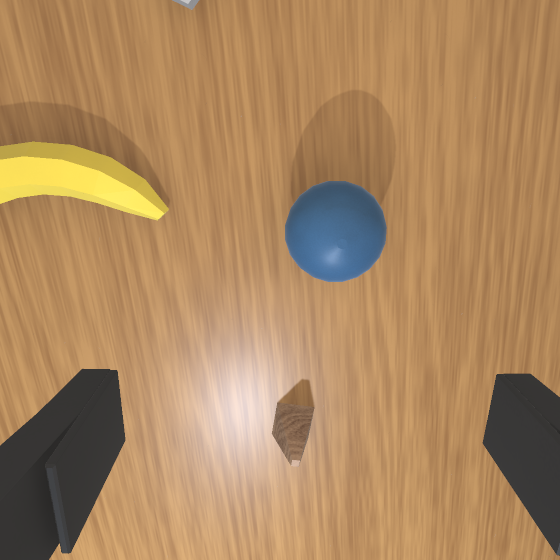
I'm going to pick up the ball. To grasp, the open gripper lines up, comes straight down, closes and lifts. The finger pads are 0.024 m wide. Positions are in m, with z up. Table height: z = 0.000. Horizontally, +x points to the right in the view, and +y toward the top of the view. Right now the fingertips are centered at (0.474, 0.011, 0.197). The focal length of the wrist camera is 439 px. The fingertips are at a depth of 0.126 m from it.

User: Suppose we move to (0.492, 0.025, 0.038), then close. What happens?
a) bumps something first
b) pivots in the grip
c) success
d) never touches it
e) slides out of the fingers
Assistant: c

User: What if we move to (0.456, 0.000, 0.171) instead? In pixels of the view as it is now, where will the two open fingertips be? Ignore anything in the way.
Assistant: (98, 389) and (397, 392)

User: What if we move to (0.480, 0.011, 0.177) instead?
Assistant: (159, 368) and (476, 372)
